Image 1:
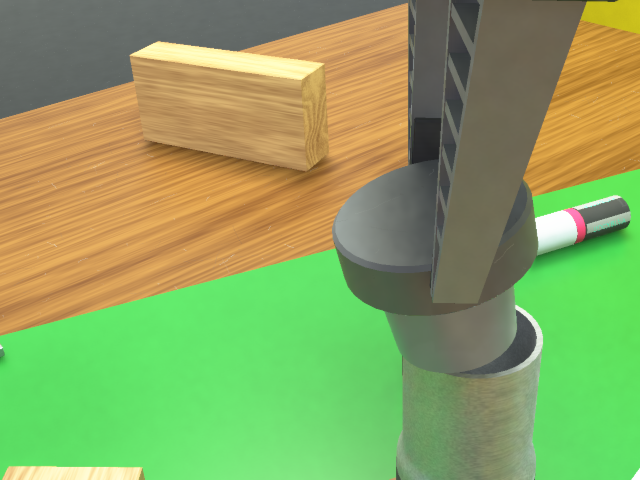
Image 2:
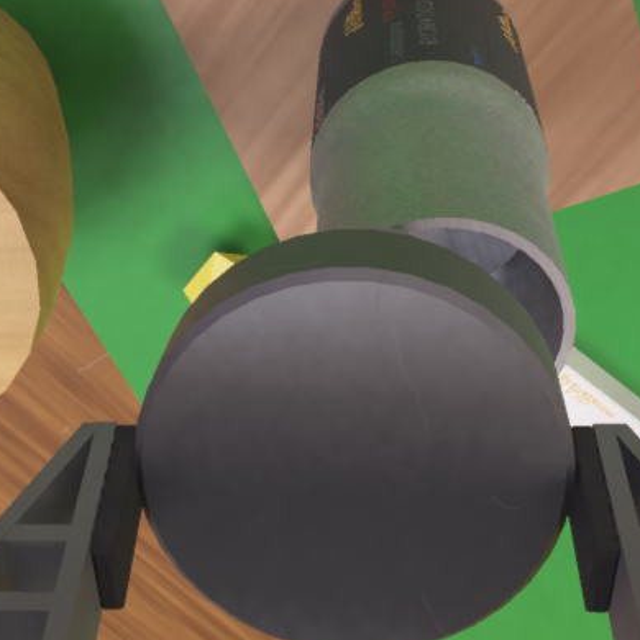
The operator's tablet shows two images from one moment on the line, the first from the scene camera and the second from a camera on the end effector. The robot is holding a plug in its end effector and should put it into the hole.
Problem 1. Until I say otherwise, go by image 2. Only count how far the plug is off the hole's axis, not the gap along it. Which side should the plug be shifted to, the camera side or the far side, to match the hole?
The far side, 6 mm.

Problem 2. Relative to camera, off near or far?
Near

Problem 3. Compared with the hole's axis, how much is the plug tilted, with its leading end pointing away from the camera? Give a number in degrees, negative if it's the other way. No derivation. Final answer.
+11.6

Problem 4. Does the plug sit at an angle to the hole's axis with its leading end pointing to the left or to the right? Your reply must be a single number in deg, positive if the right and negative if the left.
+1.3
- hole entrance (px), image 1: [471, 333]
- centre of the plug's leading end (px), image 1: [455, 330]
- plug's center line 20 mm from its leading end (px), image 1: [441, 265]
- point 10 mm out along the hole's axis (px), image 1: [473, 301]
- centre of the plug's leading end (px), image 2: [364, 334]
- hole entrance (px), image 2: [441, 332]
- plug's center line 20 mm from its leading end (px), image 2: [358, 405]
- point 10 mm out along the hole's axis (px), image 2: [445, 376]
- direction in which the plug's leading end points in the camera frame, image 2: [0.07, -0.37, 0.92]
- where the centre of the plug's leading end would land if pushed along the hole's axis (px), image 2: [365, 295]
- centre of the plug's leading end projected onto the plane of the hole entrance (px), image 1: [454, 359]

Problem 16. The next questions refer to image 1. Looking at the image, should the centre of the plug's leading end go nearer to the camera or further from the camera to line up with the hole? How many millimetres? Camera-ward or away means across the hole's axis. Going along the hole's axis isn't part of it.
11 mm further

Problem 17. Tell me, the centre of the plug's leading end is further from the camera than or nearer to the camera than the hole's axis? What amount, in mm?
11 mm nearer

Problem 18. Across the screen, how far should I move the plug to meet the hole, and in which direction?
4 mm to the right
